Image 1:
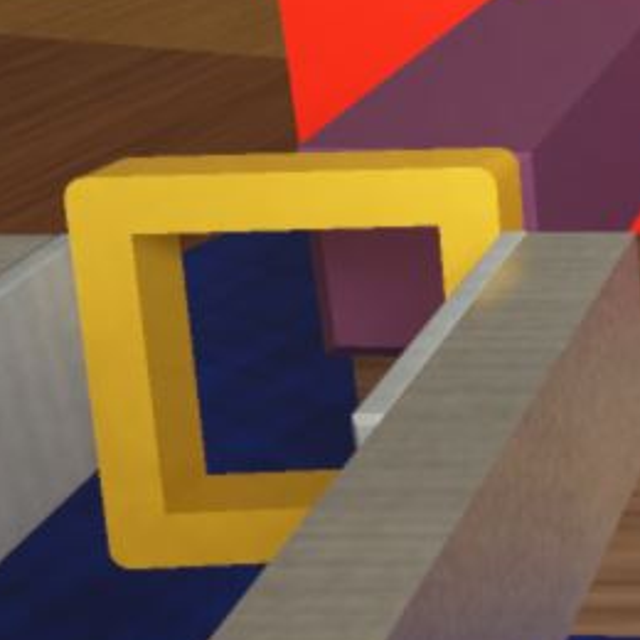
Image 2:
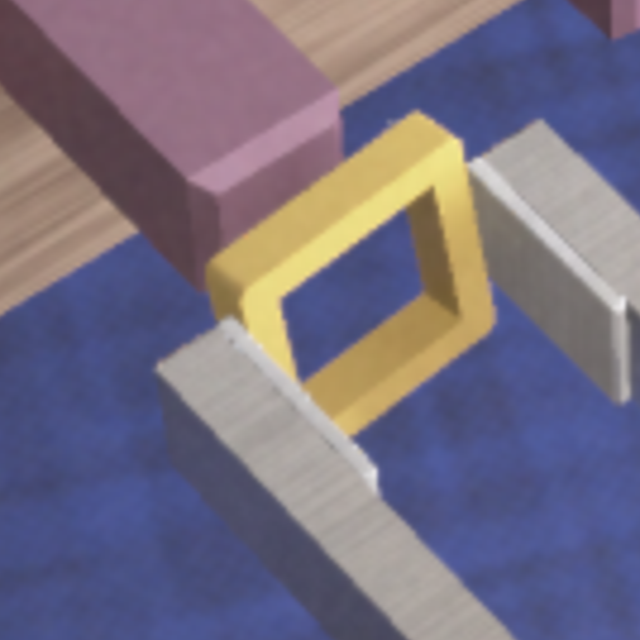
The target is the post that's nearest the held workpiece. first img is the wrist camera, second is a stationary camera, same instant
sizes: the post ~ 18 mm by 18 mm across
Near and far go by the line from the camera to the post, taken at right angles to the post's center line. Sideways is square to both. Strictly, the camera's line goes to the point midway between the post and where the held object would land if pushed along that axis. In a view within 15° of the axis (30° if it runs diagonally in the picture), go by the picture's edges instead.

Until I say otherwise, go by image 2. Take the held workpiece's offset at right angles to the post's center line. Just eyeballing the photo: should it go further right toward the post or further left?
It should go further right.
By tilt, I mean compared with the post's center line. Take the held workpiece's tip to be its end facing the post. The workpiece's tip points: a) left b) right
a
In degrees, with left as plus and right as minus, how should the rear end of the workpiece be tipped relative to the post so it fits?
+7°
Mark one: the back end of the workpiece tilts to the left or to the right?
right
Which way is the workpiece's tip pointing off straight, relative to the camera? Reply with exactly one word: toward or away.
away
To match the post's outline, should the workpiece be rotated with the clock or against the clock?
with
